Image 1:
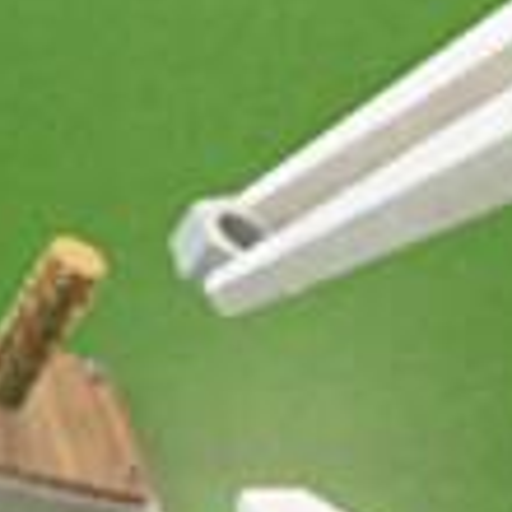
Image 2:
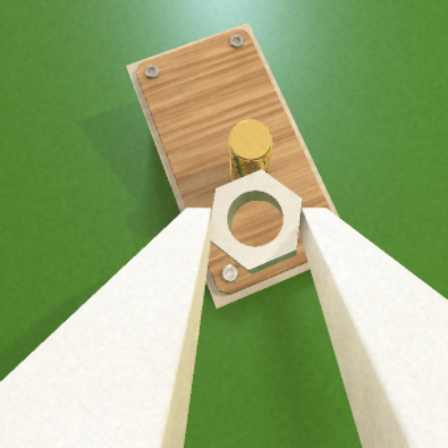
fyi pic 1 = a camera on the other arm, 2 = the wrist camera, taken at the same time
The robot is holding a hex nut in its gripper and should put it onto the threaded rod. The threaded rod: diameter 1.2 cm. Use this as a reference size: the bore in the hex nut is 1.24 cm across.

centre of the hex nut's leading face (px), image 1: (217, 273)
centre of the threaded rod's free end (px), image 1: (79, 256)
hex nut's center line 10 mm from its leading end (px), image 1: (244, 235)
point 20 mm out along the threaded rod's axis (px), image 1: (129, 172)
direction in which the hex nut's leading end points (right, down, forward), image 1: [-0.43, 0.72, 0.55]
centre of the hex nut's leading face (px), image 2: (257, 226)
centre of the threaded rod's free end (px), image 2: (250, 139)
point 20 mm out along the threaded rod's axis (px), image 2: (252, 111)
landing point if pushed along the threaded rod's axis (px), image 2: (256, 233)
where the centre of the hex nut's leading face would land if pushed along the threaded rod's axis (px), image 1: (192, 311)
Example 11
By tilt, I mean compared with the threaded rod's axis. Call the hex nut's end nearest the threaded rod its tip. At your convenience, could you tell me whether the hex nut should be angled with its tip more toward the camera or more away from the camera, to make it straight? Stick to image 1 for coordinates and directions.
Toward
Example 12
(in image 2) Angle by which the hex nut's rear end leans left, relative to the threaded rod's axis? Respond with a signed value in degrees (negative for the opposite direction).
5
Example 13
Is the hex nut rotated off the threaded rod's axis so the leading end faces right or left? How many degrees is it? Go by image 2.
5 deg right
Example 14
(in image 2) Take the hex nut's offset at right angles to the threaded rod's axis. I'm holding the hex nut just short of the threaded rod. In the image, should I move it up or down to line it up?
up
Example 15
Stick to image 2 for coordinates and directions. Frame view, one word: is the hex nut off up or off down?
down
